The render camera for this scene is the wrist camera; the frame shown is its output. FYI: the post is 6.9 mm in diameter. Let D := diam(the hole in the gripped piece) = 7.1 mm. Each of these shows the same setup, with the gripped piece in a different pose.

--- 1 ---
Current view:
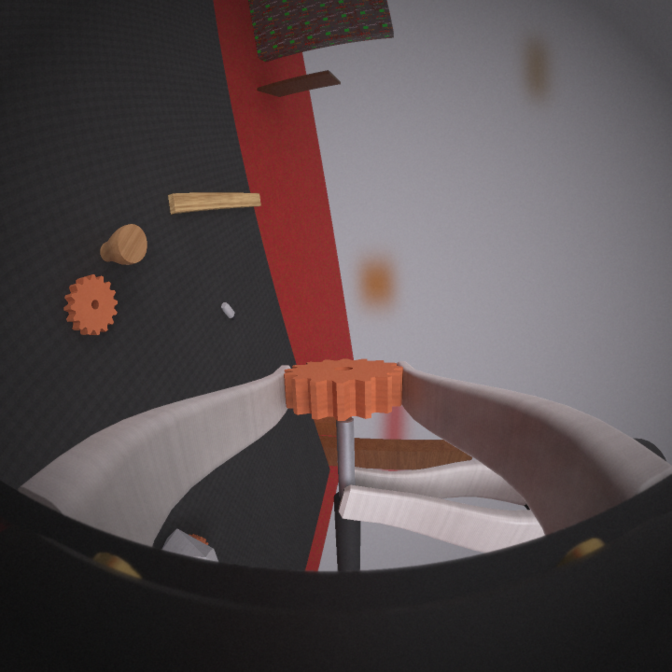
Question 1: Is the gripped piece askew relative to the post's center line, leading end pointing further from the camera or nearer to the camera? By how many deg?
0°
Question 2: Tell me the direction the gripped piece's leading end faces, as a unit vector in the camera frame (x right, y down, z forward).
[0.04, 1.00, 0.09]

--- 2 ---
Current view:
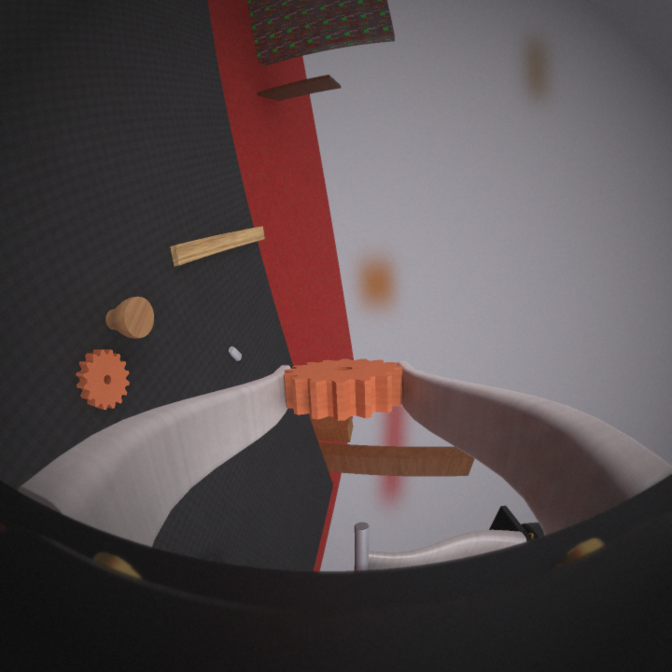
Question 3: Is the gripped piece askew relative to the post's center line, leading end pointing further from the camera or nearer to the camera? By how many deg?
0°
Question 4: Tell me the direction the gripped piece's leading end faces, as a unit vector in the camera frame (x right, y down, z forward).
[0.04, 1.00, 0.09]

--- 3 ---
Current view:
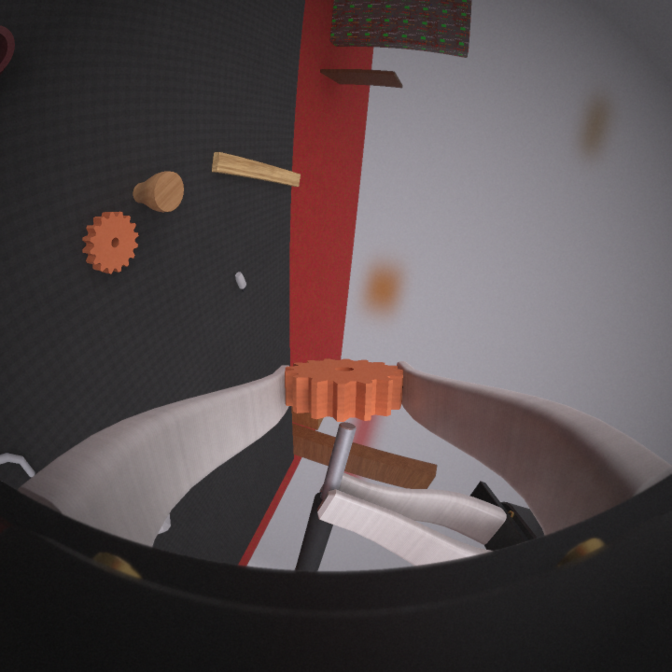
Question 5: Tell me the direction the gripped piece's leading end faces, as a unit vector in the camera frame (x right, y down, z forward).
[-0.02, 0.99, 0.10]

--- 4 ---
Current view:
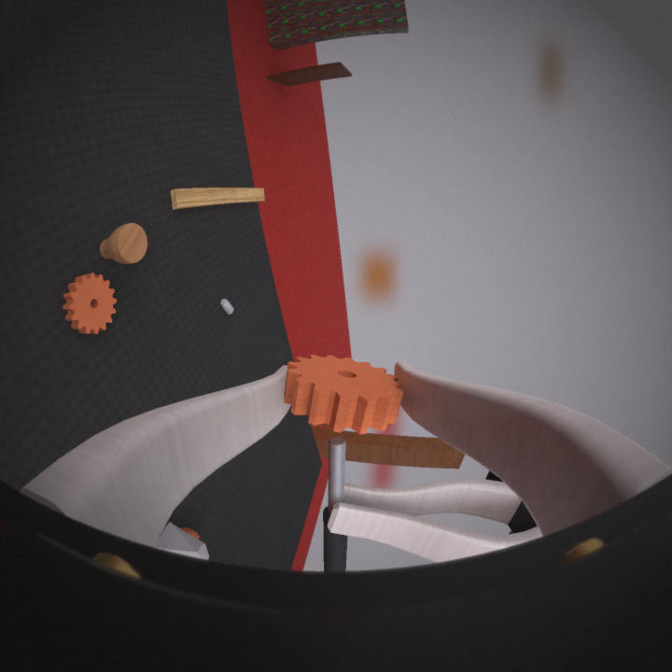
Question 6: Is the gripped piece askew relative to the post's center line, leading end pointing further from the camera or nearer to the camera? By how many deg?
Further, 6°
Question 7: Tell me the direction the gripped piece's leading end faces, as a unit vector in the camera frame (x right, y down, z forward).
[-0.18, 0.96, 0.21]

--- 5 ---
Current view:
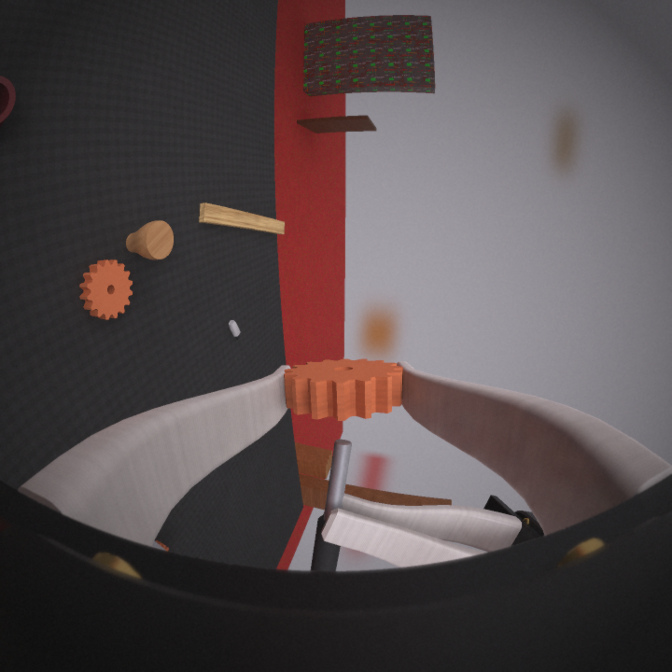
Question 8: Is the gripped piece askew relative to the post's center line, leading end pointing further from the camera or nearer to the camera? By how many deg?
Further, 9°
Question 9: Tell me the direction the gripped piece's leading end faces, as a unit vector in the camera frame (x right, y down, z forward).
[0.04, 1.00, 0.09]

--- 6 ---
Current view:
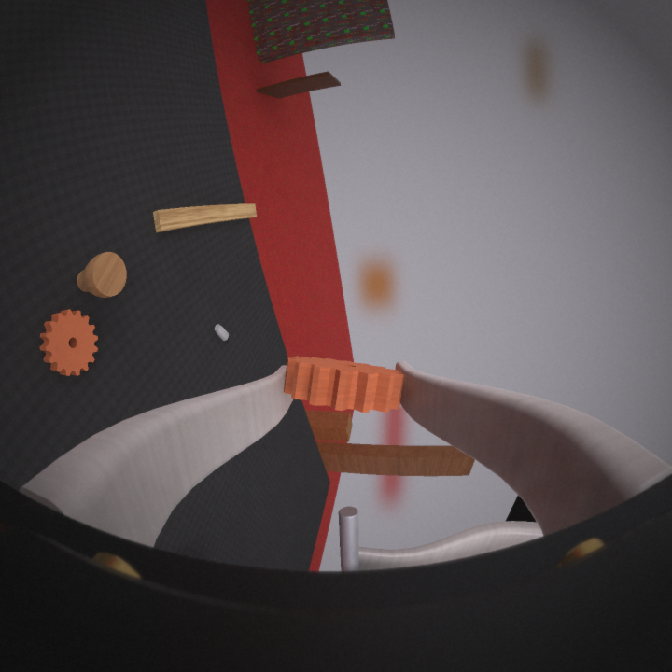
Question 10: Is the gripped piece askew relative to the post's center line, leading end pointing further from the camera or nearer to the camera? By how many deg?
Nearer, 5°
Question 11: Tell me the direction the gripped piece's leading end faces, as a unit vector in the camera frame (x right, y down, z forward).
[-0.13, 0.99, 0.00]
